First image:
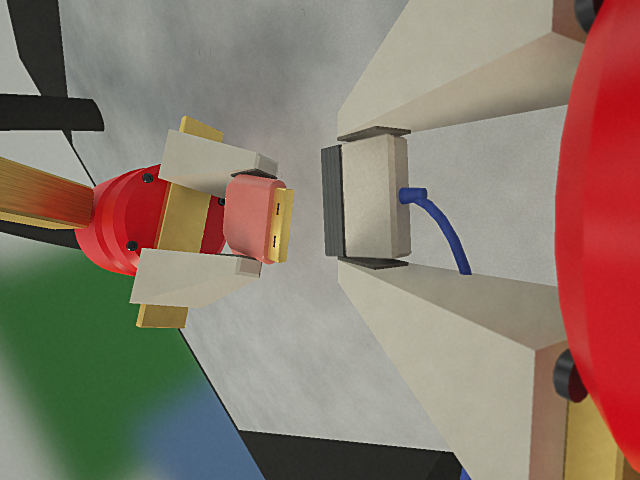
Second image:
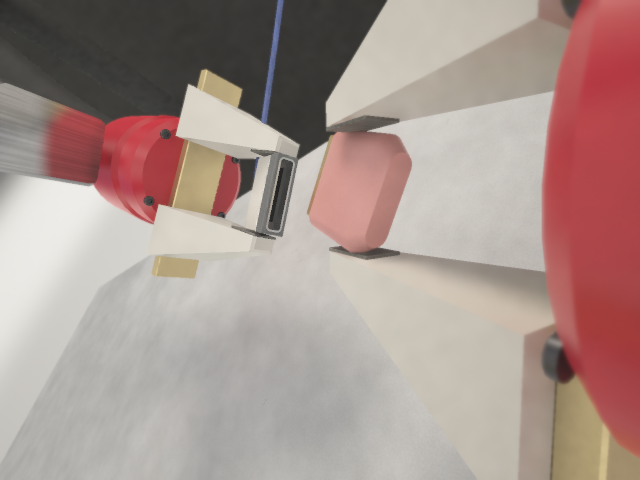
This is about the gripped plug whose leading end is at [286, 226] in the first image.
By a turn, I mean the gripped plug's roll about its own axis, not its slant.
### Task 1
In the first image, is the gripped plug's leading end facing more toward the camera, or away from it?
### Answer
toward

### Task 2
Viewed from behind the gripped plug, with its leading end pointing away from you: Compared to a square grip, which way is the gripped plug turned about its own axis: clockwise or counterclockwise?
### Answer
clockwise

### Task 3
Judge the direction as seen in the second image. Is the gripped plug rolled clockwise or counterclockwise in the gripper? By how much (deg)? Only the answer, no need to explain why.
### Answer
15° clockwise

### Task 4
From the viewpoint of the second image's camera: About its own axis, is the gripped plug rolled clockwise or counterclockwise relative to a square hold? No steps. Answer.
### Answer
clockwise
